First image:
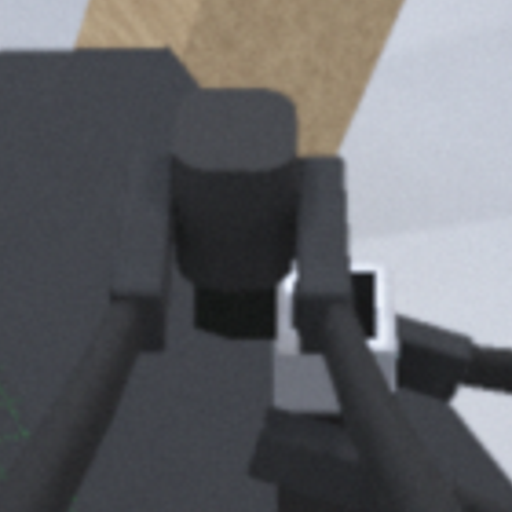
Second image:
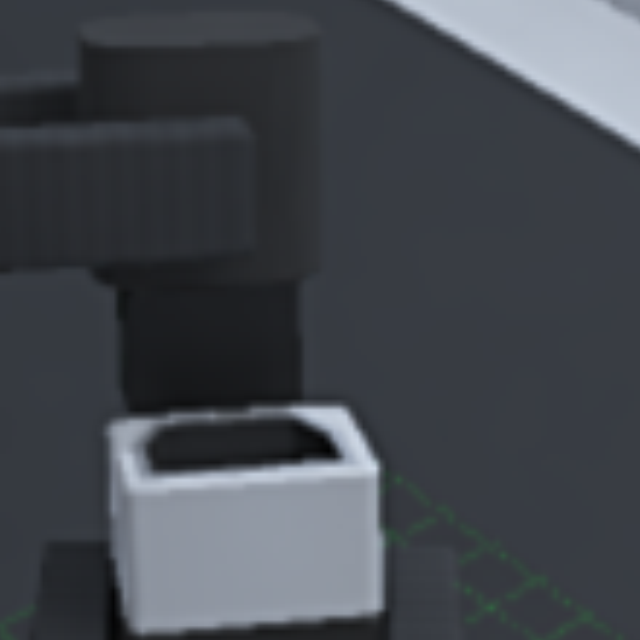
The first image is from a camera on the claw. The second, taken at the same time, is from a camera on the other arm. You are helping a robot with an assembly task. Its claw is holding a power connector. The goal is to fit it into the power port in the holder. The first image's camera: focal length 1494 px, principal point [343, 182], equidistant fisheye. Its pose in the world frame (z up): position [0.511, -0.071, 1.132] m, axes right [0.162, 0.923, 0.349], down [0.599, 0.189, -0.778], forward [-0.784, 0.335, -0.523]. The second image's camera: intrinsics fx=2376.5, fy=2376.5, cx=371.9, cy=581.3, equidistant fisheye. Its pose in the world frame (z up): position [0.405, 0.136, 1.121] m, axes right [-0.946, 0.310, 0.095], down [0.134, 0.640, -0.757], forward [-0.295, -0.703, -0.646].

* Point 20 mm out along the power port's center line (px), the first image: [336, 189]
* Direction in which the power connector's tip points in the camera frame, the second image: [0.00, 0.92, 0.39]
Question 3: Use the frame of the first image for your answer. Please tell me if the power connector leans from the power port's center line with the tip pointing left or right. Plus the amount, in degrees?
Left, 1 deg
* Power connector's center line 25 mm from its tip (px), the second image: [199, 87]
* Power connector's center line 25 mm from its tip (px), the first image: [236, 158]
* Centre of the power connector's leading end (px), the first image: [236, 306]
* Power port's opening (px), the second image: [238, 443]
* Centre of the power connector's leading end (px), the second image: [206, 389]
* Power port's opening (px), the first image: [334, 304]
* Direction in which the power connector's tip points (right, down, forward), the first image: [-0.04, 0.80, 0.59]
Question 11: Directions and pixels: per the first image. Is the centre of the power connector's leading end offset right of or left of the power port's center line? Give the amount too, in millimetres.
Left, 13.4 mm
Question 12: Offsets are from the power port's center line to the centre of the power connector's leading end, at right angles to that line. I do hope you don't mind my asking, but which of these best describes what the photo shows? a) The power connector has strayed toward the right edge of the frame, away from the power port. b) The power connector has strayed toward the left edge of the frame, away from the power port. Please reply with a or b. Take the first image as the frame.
b
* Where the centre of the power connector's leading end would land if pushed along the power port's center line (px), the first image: [237, 308]
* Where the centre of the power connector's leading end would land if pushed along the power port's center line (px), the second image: [206, 394]
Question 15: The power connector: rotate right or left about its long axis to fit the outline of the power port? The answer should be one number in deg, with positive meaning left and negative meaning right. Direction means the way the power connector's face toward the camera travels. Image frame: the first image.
+1
